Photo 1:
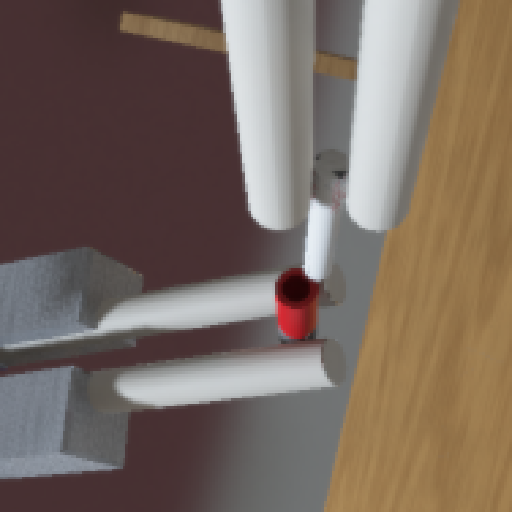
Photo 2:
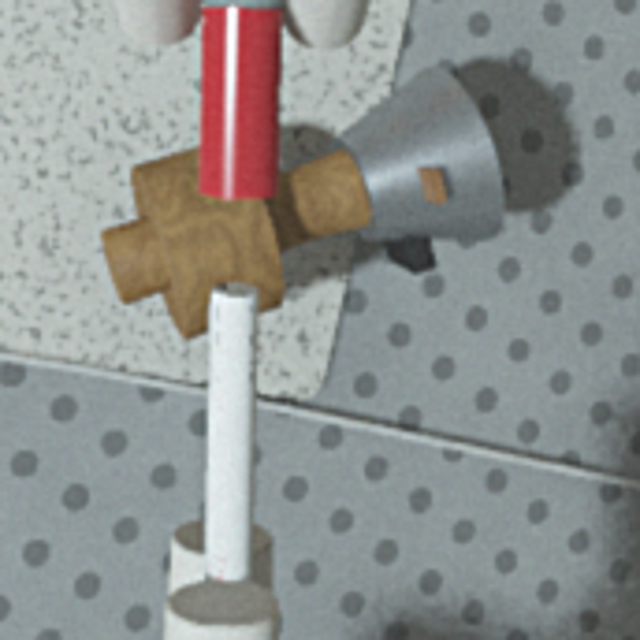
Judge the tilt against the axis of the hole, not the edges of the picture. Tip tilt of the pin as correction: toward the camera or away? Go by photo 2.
As correction, the tip should be tilted 2.2° away from the camera.
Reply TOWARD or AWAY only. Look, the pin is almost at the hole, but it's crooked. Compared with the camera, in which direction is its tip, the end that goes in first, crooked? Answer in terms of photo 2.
TOWARD
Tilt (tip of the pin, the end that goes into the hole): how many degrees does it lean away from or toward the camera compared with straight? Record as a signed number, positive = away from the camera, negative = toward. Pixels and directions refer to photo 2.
-2.2°
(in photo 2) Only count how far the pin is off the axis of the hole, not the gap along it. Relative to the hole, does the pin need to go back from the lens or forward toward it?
Forward toward the lens, 4.1 mm.
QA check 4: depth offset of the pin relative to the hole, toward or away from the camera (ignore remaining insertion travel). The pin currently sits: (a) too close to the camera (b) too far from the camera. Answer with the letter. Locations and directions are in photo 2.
b
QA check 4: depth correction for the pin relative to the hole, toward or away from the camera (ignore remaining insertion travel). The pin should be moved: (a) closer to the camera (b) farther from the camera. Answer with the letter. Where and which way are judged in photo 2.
a
